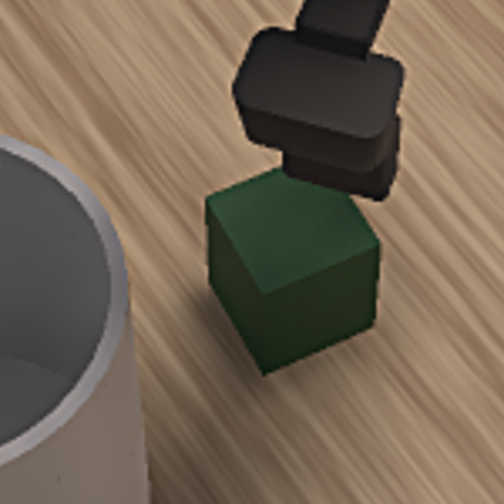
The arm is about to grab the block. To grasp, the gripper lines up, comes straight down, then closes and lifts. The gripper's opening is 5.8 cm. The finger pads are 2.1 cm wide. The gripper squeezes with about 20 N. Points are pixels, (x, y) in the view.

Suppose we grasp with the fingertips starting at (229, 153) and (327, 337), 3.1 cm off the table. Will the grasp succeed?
Yes.
